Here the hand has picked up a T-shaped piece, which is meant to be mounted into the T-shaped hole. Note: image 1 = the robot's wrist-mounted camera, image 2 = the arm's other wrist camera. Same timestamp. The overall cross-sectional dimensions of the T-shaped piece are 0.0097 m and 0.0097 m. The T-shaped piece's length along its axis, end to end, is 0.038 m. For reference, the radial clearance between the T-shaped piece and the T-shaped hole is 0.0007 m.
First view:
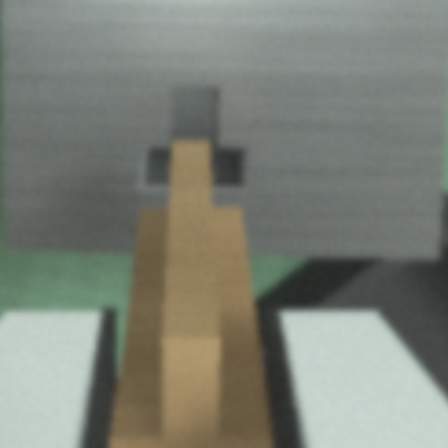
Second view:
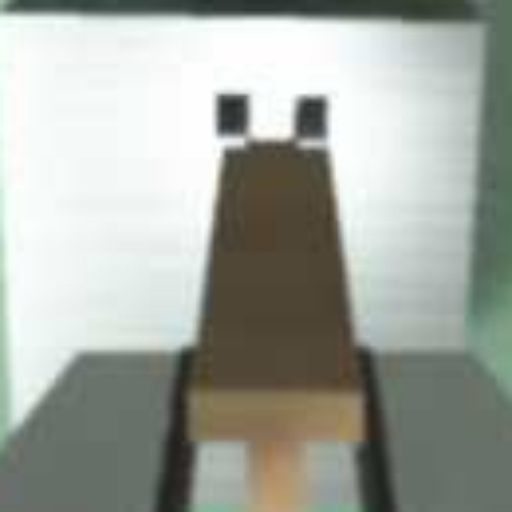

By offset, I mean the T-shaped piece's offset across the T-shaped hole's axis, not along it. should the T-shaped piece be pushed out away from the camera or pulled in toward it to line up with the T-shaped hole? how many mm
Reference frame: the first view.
pulled in toward the camera, 1 mm
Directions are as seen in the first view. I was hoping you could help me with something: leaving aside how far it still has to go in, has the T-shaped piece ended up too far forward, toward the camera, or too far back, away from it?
back
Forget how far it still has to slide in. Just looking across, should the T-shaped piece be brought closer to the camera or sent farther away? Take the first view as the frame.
closer
